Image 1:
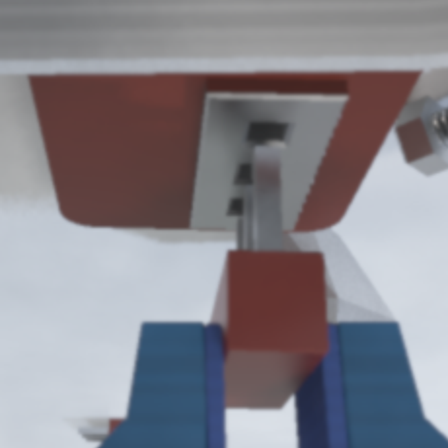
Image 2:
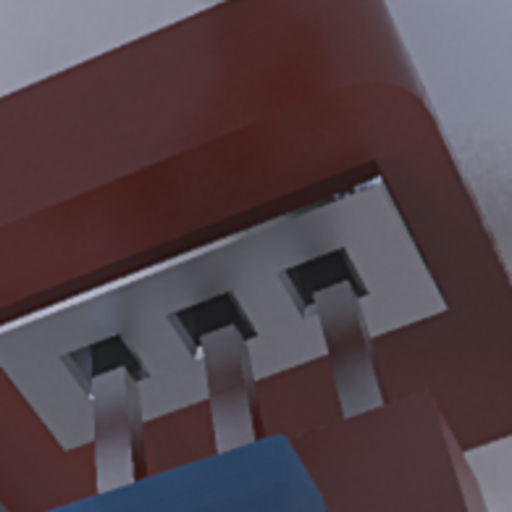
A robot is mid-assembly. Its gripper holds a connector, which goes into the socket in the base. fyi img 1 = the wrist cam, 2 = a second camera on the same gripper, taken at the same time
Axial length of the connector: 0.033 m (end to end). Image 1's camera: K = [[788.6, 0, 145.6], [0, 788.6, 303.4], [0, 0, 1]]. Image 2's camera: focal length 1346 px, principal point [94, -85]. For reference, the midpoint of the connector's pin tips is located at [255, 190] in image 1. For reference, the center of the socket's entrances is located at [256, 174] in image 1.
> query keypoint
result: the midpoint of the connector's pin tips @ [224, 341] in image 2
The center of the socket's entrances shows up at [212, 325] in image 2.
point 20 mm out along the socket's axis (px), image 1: [259, 289]
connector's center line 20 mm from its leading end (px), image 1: [257, 305]
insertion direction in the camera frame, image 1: [0.02, -0.94, 0.33]
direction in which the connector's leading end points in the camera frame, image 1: [0.03, -0.94, 0.33]
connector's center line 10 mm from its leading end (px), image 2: [238, 424]
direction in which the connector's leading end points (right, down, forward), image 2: [-0.05, -0.49, 0.87]
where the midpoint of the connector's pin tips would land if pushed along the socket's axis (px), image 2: [221, 323]
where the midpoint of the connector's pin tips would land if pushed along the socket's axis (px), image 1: [255, 177]
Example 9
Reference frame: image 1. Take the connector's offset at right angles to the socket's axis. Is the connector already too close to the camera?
No
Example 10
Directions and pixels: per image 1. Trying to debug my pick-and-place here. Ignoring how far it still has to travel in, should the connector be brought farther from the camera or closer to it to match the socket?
Closer
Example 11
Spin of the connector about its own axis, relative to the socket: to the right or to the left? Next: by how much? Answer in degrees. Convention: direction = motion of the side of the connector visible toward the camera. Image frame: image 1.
0°
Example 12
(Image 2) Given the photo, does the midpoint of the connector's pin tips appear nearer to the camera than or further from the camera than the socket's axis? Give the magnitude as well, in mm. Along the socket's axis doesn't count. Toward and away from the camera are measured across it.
0 mm
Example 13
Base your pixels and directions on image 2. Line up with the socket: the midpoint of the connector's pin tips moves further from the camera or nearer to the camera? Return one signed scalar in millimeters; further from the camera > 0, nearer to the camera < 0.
0
